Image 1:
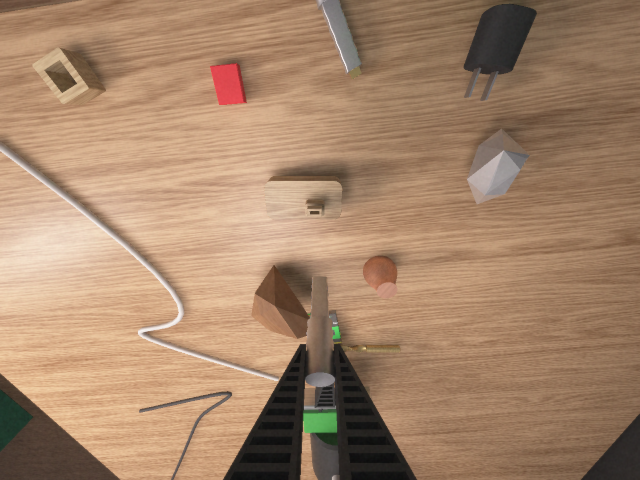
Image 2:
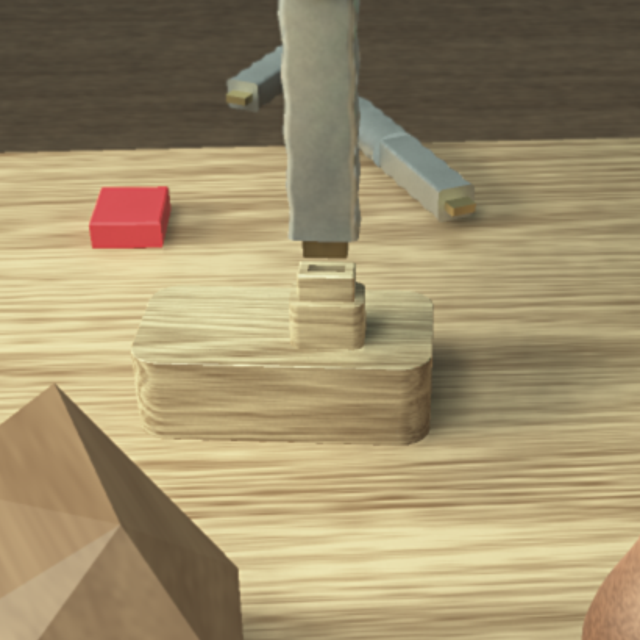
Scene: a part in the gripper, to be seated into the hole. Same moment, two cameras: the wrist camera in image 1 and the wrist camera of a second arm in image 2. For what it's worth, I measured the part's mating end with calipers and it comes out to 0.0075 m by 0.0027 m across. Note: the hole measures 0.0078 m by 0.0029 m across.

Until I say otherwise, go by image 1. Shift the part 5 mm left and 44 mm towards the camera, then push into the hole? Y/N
Yes. It's already straight, so go ahead.

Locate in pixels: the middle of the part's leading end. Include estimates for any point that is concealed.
(319, 277)

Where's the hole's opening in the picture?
(314, 212)

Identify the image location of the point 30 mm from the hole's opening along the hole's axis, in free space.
(313, 228)

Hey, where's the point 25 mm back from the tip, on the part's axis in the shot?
(319, 299)

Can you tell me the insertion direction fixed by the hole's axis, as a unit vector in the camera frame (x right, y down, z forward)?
[0.00, -0.45, 0.89]

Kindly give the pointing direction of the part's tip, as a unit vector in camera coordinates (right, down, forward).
[0.00, -0.46, 0.89]

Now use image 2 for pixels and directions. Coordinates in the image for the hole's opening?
(326, 268)

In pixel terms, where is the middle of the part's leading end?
(325, 254)

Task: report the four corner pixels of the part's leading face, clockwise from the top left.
(304, 250), (348, 251), (347, 259), (302, 258)

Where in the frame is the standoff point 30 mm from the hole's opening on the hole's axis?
(322, 130)

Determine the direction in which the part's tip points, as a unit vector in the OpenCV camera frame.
[-0.01, 0.80, 0.60]

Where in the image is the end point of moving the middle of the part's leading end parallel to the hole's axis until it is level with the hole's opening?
(329, 384)

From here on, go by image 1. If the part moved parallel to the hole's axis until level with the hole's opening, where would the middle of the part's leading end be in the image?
(319, 260)
